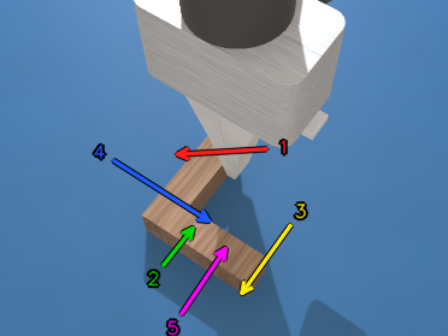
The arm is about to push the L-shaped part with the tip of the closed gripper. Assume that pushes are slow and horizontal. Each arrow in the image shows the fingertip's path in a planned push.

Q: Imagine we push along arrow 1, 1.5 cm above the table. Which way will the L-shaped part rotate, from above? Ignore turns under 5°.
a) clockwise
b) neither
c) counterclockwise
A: c
